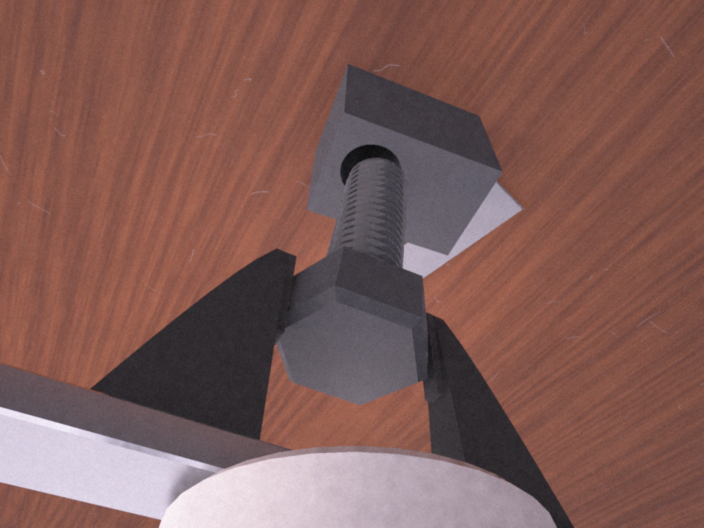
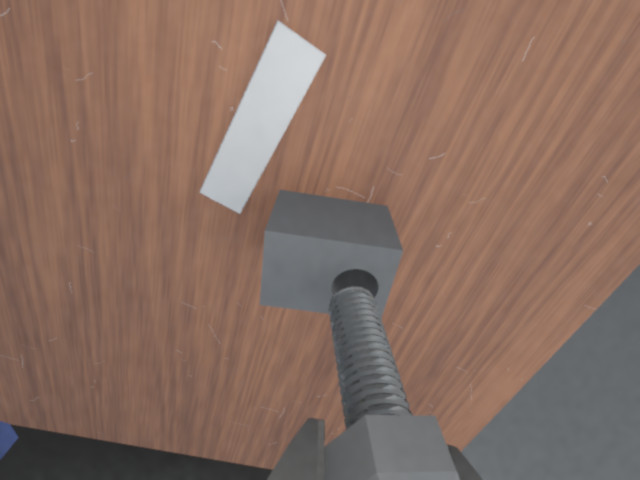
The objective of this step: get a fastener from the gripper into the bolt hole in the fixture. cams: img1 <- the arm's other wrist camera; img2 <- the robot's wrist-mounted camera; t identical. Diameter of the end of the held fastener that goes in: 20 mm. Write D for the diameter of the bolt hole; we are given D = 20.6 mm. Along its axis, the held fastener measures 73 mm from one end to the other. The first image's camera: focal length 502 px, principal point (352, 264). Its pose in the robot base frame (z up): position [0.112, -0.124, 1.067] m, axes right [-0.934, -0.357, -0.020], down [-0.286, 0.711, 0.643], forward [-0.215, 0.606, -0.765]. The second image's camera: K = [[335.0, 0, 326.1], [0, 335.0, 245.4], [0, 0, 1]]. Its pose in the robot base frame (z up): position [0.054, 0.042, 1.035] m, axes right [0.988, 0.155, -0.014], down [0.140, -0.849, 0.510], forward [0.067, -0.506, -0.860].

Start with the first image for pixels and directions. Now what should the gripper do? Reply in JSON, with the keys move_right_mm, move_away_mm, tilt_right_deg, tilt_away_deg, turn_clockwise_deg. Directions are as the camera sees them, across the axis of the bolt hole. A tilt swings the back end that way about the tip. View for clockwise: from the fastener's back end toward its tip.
{"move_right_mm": -2.1, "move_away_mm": 0.7, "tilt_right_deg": 6, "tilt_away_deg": 2, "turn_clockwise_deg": 0}
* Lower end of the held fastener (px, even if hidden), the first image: (377, 184)
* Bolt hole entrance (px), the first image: (370, 172)
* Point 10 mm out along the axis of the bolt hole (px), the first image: (370, 188)
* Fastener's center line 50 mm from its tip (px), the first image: (360, 285)
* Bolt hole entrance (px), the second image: (354, 288)
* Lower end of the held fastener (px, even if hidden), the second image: (351, 303)
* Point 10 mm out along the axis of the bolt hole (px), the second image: (356, 303)
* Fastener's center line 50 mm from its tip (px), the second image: (378, 418)
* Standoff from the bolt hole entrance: 8.9 mm
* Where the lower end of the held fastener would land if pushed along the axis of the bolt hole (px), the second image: (350, 290)
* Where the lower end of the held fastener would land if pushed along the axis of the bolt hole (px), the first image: (376, 170)
